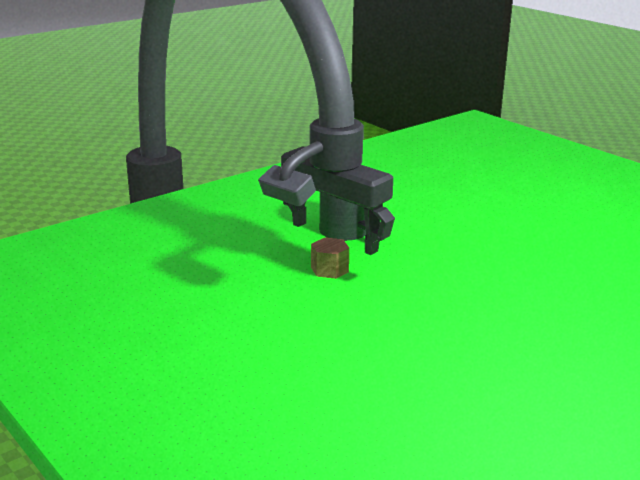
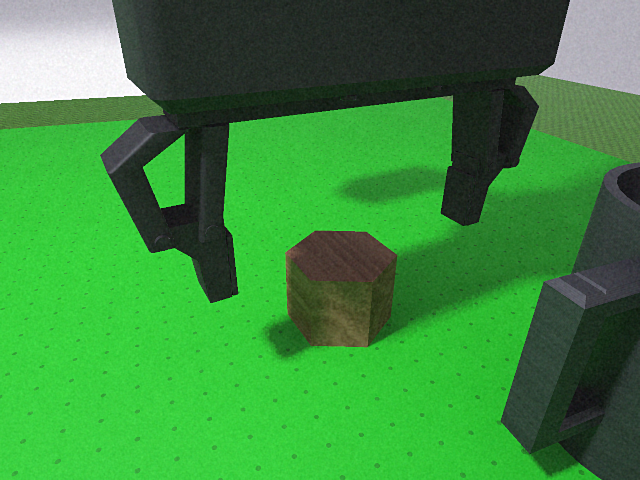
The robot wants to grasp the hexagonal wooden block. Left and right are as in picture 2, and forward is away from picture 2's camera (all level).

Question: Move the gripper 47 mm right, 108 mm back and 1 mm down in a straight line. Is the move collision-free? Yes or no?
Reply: No
